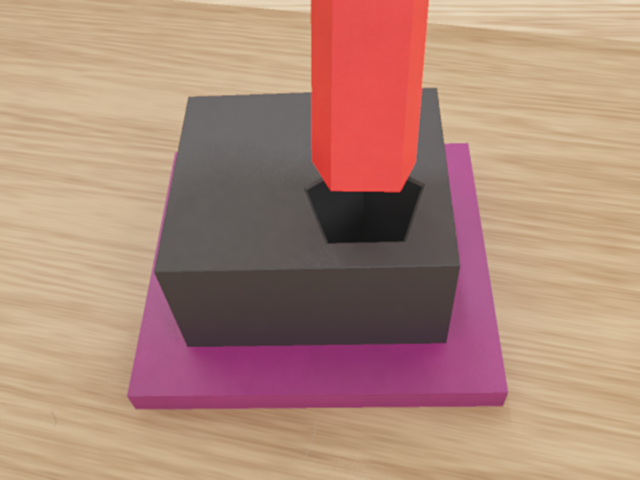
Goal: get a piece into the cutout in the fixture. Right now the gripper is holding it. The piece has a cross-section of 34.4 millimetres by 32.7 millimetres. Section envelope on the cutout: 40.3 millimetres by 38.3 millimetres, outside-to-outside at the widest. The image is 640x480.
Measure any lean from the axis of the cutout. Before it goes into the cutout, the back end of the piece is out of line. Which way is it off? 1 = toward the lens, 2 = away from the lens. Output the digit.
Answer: 2

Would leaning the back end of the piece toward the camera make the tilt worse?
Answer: No

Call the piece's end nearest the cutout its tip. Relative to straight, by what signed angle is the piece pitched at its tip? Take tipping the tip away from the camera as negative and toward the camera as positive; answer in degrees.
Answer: +20°

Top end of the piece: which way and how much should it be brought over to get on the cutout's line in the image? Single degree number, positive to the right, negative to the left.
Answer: -3°

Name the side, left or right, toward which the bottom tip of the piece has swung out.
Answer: left
